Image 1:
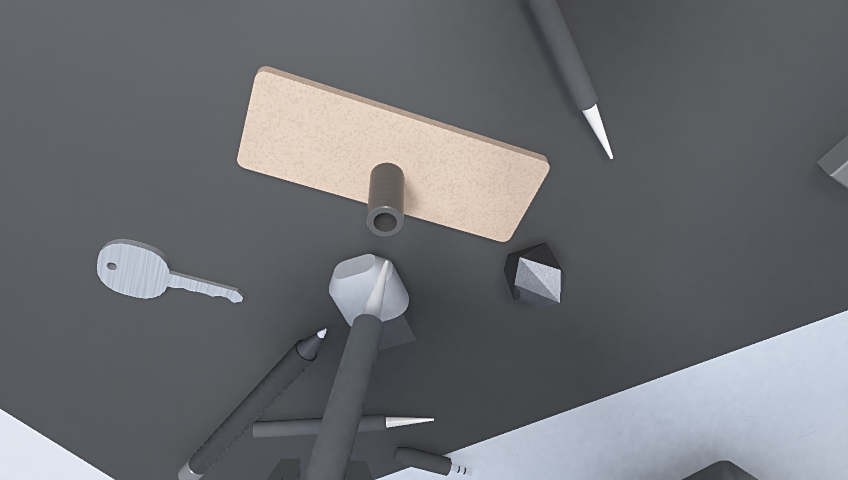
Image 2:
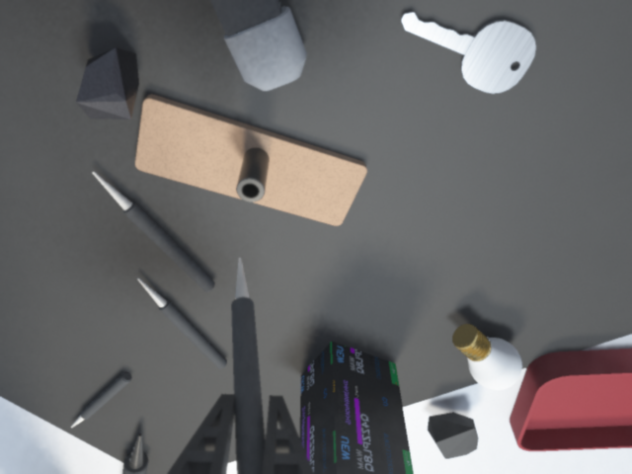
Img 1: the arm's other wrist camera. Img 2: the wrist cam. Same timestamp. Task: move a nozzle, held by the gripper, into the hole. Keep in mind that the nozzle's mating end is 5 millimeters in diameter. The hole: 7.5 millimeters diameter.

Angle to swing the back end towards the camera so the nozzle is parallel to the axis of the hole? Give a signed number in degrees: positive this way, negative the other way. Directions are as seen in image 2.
-2.5
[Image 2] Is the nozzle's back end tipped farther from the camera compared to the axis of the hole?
no
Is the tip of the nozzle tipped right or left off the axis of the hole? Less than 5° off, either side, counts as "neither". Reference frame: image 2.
left
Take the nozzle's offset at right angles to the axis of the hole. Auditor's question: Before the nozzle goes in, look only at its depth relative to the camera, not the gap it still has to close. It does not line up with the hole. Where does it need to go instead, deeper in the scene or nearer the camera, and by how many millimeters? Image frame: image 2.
Nearer the camera, 9.8 mm
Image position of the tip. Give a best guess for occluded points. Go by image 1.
(386, 261)
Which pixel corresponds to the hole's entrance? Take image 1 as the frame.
(385, 222)
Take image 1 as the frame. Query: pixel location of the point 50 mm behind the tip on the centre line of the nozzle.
(342, 415)
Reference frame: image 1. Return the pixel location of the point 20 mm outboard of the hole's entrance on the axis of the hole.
(383, 262)
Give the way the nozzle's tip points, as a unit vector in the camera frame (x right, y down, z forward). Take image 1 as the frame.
[0.15, -0.61, 0.78]
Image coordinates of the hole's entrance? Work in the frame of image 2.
(250, 190)
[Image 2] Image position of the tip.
(239, 258)
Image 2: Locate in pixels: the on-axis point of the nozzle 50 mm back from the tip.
(246, 370)
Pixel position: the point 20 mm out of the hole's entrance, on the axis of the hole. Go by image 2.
(244, 219)
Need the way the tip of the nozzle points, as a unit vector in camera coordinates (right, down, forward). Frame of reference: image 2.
[-0.16, -0.61, 0.77]
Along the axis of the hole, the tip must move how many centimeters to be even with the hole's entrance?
3.13 cm
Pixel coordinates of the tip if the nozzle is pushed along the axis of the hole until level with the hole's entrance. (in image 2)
(248, 210)
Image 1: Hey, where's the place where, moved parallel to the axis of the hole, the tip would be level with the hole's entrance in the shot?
(389, 196)
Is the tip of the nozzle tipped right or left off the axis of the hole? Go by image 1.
right
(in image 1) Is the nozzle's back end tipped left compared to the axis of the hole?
yes
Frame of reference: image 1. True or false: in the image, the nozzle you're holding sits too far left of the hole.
False
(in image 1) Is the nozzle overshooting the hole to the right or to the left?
right
